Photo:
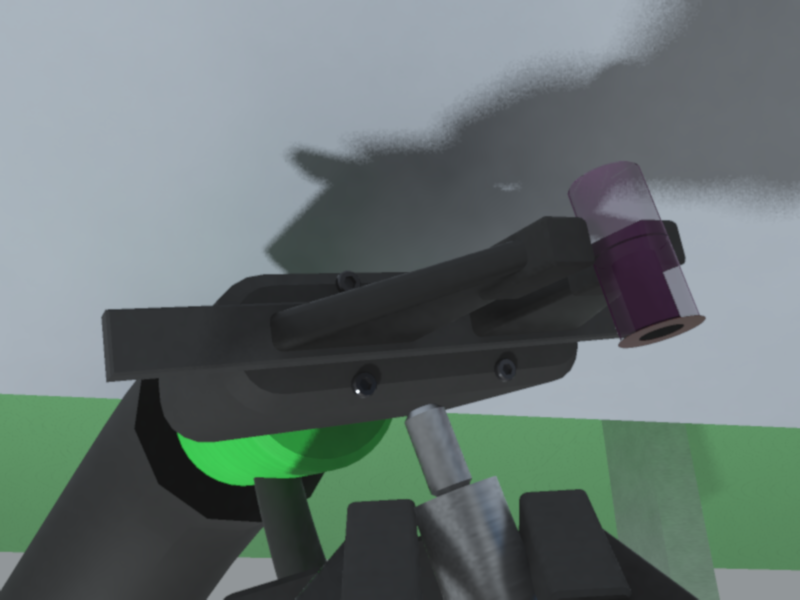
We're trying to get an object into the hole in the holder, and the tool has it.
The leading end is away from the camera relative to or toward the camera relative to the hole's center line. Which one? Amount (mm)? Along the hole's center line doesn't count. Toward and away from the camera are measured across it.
Toward, 10.3 mm

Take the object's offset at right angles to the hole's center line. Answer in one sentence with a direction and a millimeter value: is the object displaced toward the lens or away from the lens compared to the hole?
It is displaced 10.3 mm toward the lens.

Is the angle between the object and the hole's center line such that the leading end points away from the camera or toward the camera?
Toward
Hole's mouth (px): [661, 332]
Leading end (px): [422, 409]
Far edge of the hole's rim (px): [659, 337]
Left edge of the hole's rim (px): [638, 338]
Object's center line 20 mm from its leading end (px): [481, 566]
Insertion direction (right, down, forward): [-0.23, -0.91, 0.34]
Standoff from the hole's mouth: 3.0 mm
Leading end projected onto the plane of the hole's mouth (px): [416, 387]
